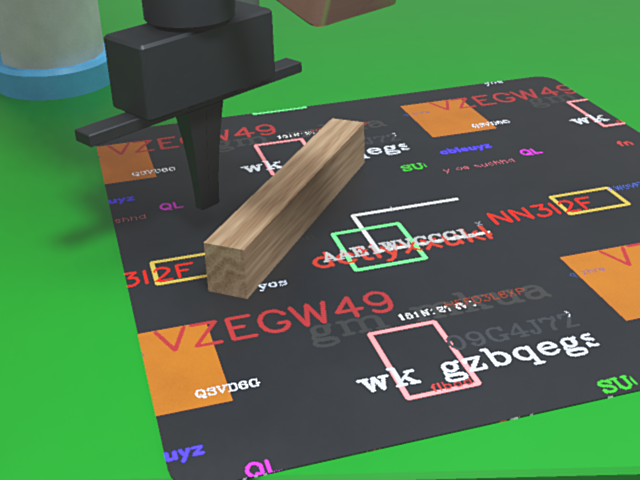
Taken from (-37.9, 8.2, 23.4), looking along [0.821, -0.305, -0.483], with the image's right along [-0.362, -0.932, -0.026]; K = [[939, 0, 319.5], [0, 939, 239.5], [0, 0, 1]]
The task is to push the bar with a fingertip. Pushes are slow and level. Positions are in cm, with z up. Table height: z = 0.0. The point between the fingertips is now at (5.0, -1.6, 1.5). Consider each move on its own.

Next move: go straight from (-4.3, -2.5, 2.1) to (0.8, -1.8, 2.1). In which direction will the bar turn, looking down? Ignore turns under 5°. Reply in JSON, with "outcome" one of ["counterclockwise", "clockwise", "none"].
{"outcome": "clockwise"}

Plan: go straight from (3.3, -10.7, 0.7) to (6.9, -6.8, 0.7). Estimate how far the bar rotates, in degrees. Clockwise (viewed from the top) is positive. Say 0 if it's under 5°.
-19

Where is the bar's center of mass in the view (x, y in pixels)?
(295, 197)

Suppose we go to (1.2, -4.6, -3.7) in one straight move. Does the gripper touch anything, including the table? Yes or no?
Yes

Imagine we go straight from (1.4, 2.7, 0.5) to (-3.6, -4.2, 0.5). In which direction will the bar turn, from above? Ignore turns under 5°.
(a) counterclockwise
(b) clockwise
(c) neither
a

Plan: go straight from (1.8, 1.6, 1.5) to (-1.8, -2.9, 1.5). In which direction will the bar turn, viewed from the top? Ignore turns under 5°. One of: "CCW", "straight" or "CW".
CCW

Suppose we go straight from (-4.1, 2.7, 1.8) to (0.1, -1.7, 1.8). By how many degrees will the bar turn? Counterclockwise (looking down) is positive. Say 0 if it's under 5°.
0
